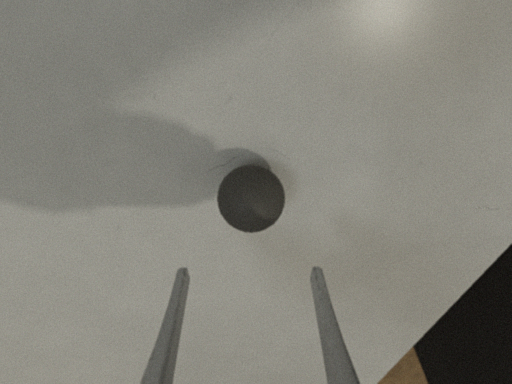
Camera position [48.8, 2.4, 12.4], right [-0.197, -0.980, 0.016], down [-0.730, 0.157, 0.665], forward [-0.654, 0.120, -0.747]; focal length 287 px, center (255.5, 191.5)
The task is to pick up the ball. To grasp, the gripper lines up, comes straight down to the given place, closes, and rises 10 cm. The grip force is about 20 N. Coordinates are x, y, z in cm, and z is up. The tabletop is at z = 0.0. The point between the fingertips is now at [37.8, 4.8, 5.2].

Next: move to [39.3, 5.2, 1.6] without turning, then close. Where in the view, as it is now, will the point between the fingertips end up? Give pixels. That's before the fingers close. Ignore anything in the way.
[236, 194]

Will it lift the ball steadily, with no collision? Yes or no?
Yes

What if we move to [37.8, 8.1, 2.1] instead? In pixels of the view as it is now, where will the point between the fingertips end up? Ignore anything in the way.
[190, 230]

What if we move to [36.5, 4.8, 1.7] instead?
[254, 231]
